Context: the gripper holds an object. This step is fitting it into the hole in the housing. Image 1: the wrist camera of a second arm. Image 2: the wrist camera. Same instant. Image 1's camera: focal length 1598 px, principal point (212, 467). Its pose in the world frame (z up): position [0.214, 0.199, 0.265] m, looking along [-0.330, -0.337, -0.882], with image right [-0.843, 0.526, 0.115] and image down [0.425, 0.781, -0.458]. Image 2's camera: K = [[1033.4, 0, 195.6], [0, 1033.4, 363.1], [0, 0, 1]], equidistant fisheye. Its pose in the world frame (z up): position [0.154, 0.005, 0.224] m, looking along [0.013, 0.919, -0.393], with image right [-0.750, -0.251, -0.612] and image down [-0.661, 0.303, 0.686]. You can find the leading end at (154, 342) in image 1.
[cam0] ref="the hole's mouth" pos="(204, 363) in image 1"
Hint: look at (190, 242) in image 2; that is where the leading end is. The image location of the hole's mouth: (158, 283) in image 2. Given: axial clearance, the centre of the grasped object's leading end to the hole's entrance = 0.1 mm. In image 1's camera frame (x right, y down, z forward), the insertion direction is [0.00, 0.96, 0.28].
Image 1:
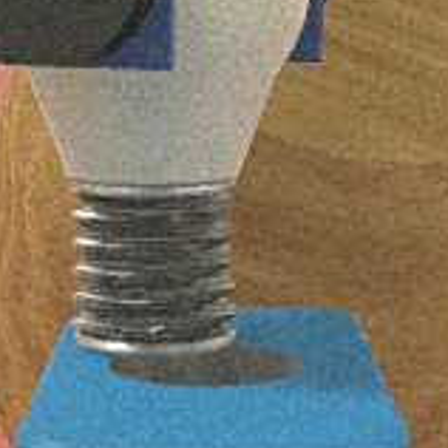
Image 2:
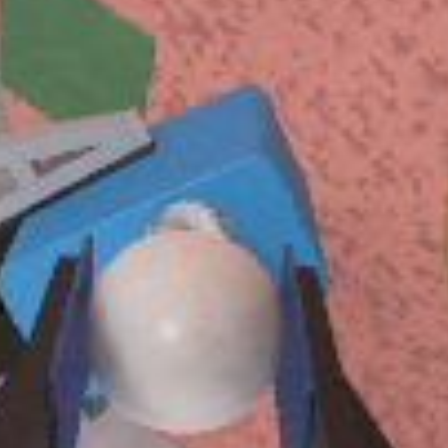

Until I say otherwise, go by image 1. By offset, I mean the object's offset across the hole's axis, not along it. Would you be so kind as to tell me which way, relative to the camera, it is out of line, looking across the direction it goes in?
Away from the camera
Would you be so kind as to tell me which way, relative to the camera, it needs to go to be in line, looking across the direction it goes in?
Toward the camera
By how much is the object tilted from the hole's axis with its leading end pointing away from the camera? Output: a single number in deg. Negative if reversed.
0
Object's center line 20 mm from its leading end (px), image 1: (152, 98)
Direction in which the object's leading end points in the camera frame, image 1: [0.00, 0.96, 0.28]
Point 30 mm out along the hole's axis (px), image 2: (146, 380)
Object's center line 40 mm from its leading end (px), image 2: (181, 371)
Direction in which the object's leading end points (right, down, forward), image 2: [0.02, -0.48, 0.88]
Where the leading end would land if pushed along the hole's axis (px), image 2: (190, 241)
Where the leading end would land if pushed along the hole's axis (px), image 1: (154, 343)
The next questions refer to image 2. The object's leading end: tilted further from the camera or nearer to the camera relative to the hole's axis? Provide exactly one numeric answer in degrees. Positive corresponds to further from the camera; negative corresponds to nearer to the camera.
0
